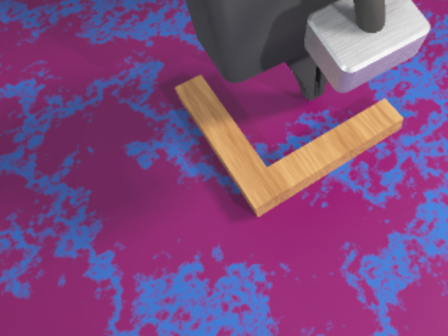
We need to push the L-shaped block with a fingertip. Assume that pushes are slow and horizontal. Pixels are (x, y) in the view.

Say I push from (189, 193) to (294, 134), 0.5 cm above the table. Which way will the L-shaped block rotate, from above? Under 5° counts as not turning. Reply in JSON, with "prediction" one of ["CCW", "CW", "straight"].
{"prediction": "straight"}
